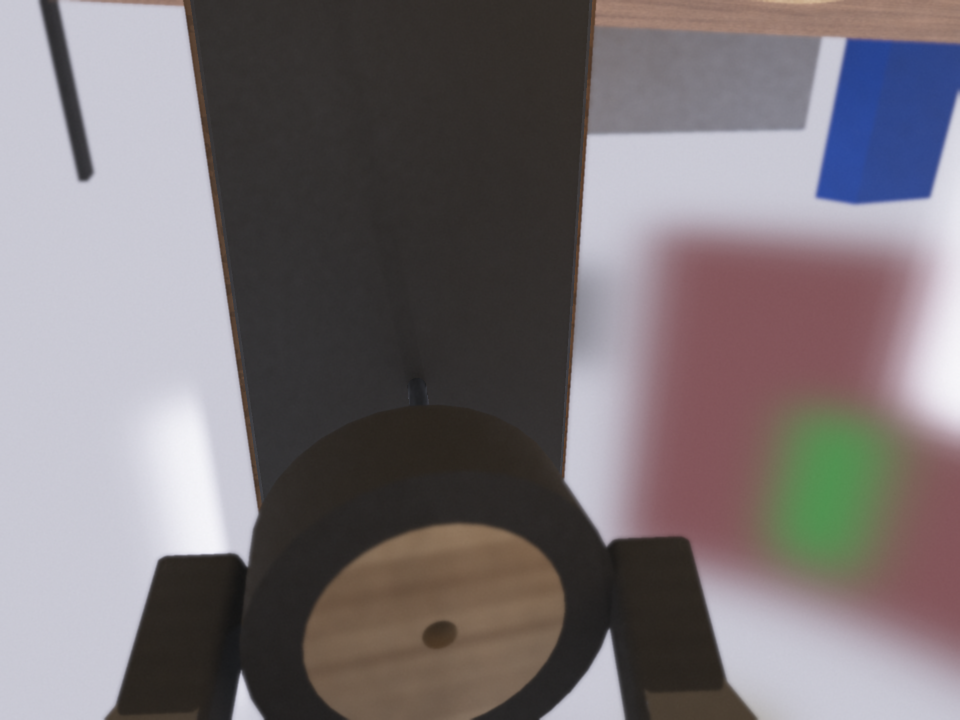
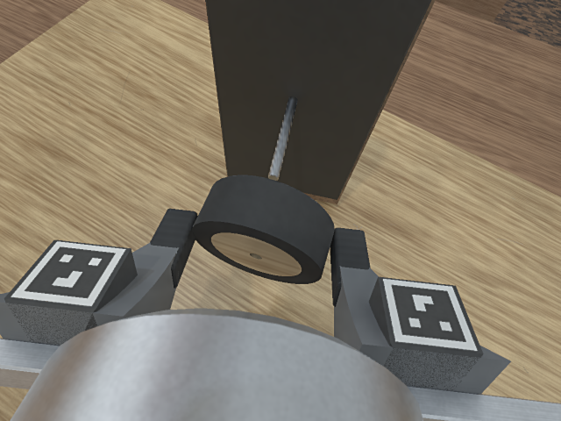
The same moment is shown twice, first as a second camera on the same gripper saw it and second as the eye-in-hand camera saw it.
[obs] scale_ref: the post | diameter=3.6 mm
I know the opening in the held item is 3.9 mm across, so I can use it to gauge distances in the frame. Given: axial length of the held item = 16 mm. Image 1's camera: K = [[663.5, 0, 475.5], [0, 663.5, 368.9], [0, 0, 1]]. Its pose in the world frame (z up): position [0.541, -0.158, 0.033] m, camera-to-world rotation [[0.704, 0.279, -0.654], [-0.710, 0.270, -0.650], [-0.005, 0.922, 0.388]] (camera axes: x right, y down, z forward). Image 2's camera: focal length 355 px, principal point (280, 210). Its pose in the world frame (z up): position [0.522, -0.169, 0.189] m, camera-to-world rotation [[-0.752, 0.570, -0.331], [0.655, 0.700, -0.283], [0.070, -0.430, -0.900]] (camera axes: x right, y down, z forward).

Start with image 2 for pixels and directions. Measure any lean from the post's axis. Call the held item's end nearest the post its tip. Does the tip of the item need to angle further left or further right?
Further left
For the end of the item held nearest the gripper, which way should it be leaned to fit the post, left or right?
right
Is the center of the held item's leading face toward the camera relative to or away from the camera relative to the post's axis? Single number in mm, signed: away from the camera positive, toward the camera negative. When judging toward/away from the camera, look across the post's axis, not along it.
-0.9
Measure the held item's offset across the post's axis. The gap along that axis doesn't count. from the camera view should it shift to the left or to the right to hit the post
to the left
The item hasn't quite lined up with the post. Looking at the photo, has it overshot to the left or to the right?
It has overshot to the right.
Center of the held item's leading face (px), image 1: (416, 545)
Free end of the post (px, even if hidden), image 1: (429, 485)
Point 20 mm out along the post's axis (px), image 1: (440, 577)
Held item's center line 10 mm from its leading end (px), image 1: (430, 599)
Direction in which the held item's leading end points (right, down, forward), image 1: [-0.24, -0.39, 0.89]
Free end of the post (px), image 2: (273, 178)
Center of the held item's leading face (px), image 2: (272, 212)
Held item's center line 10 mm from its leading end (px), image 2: (261, 240)
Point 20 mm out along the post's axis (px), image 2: (259, 232)
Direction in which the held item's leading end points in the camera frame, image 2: [0.31, -0.84, 0.44]
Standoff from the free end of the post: 12.7 mm
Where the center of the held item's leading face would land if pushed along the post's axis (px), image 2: (280, 178)
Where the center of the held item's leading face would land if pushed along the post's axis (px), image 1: (412, 490)
